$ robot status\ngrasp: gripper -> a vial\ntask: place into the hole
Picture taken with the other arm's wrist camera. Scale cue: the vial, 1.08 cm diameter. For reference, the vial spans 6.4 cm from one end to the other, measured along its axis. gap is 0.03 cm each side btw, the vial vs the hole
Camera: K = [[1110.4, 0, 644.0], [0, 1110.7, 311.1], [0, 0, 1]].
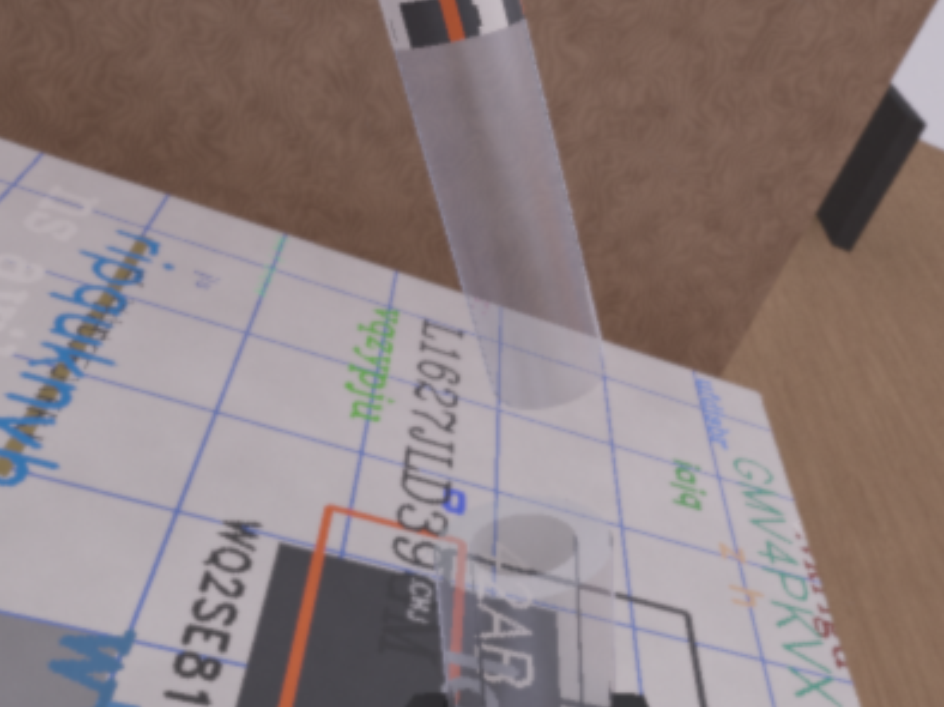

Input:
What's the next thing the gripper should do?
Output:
Swing the vial's back end 10.9° to the right, pivoting on its leading end. Move the vial 4 mm to the left and 7 mm away from the viewer. Then guide it straight in.
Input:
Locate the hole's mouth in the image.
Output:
[523, 543]
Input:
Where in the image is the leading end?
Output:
[551, 383]
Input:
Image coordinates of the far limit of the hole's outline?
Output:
[522, 513]
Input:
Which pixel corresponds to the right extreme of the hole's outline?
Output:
[577, 539]
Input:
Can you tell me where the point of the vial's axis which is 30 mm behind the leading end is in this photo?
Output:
[466, 59]
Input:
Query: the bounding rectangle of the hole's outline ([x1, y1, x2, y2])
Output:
[469, 513, 577, 576]
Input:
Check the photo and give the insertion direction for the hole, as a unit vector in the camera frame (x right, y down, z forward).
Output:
[0.01, 0.92, 0.39]
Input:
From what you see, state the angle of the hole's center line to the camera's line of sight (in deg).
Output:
55.4°
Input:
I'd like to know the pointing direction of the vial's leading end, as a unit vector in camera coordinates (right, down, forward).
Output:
[0.20, 0.90, 0.38]
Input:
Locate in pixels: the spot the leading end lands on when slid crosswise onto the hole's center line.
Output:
[512, 352]
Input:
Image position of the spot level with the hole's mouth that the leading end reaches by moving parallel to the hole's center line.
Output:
[560, 583]
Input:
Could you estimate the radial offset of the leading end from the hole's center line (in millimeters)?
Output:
8 mm
